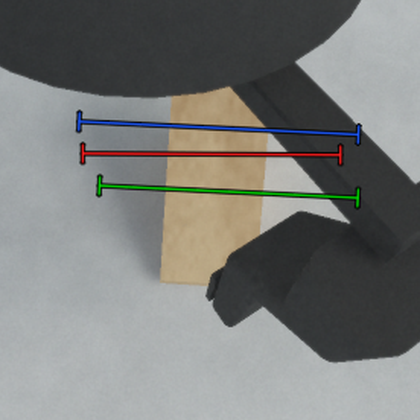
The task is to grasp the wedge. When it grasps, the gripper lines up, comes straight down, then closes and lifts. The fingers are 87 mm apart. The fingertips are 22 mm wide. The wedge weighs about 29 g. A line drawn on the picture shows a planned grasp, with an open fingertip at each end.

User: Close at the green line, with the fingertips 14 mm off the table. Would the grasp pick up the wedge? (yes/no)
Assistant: yes
